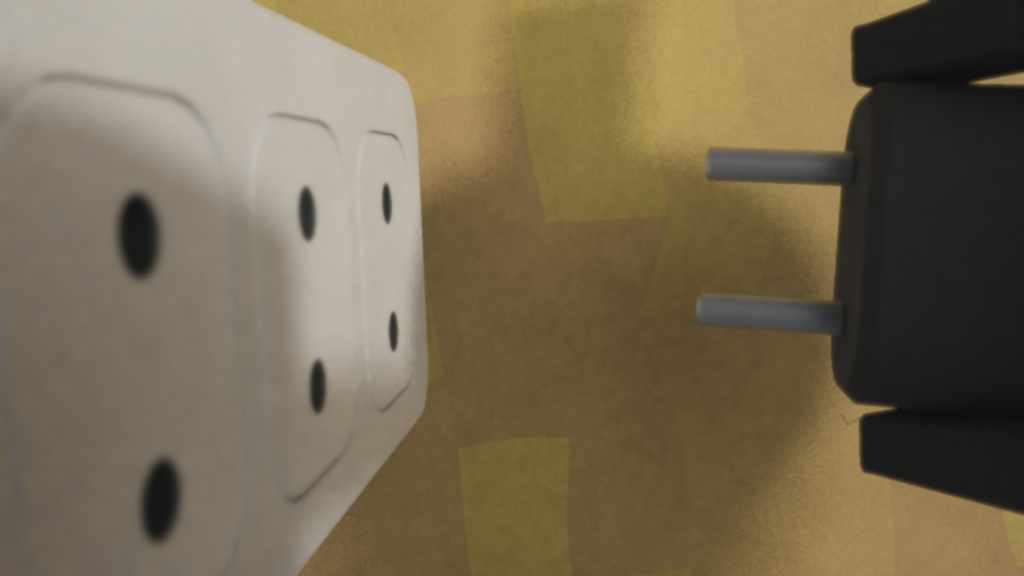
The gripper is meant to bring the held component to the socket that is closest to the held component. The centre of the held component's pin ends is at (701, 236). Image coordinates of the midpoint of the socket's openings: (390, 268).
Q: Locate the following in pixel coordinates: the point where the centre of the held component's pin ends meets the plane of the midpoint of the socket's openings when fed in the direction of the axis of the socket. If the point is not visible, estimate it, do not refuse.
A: (370, 245)
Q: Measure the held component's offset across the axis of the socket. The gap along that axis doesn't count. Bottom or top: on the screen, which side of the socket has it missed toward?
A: top
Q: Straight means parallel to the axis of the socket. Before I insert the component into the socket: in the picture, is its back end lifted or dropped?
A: Dropped
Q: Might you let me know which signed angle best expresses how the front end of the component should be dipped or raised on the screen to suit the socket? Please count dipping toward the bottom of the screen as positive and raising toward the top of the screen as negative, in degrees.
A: +5°
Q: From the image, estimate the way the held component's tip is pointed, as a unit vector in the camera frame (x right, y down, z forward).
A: [-0.98, -0.07, 0.19]
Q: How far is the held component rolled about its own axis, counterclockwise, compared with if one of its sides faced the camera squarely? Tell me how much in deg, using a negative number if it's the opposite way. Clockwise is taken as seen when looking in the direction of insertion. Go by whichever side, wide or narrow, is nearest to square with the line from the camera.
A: -2
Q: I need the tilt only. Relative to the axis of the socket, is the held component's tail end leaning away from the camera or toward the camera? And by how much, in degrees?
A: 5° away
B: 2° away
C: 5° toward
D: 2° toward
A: C
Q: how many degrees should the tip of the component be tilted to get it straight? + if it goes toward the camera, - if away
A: +5°
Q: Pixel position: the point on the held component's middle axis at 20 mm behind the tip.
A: (862, 244)
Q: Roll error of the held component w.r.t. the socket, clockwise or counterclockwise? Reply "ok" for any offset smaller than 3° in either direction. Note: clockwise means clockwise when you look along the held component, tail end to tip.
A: Clockwise
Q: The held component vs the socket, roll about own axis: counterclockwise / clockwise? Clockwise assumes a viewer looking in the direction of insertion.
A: Clockwise
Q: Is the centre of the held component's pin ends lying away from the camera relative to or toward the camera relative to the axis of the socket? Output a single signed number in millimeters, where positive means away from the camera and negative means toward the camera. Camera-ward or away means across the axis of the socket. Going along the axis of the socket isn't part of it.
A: -11.2
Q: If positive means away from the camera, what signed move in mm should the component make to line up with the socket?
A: +11.2 mm
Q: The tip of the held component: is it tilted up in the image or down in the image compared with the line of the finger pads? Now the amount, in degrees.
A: Up, 5°
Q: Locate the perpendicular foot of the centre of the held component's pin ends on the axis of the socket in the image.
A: (694, 259)
